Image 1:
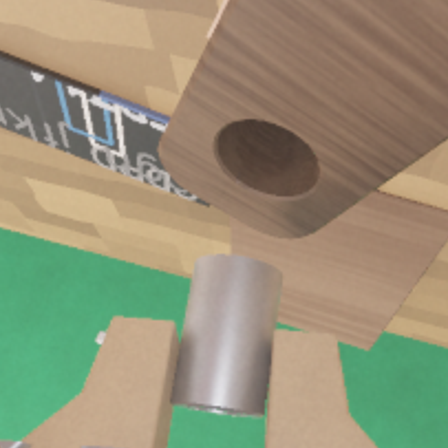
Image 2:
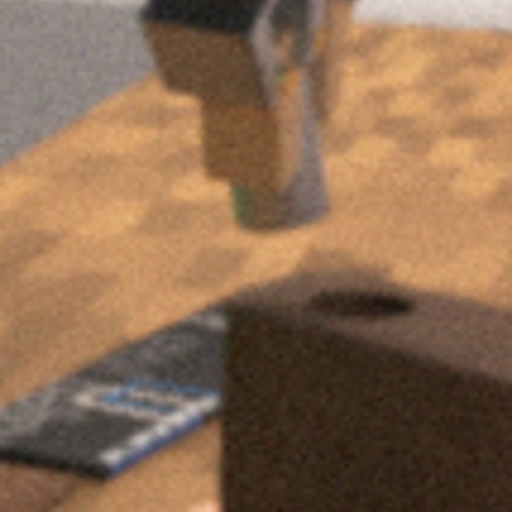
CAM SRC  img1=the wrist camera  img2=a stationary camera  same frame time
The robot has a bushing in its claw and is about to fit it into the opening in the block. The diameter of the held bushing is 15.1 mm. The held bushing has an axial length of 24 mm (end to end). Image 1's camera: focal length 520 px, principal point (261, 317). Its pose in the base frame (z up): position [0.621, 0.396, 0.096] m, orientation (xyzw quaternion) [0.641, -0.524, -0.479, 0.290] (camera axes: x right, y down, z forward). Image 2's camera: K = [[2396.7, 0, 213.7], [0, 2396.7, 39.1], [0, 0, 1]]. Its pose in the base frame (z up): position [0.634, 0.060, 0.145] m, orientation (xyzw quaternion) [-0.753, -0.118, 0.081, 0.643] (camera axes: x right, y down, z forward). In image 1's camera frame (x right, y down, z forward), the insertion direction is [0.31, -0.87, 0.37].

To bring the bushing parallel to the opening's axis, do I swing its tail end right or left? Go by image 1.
left

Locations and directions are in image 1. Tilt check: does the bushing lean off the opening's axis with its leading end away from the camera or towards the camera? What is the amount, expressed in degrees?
towards, 7.4 degrees

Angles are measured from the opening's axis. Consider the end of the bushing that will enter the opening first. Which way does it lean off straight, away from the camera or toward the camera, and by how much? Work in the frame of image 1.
Toward the camera, 7.4°

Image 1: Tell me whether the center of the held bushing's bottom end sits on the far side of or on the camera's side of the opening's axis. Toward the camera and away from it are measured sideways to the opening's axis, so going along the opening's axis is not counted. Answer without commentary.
far side
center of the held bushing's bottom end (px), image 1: (239, 270)
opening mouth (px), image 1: (266, 163)
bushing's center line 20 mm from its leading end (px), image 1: (220, 388)
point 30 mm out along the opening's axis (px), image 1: (197, 335)
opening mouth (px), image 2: (360, 303)
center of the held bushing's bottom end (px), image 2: (283, 215)
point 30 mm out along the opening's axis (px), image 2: (368, 113)
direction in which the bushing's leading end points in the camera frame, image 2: [0.18, 0.95, 0.27]
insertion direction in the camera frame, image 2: [-0.03, 0.99, 0.16]
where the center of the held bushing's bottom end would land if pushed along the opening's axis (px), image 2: (281, 293)
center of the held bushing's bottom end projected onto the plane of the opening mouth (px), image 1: (262, 211)

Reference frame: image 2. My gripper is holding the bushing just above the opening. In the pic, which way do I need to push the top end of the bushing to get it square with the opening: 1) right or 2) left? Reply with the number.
1

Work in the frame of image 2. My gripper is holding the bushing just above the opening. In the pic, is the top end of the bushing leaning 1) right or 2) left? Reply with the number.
2
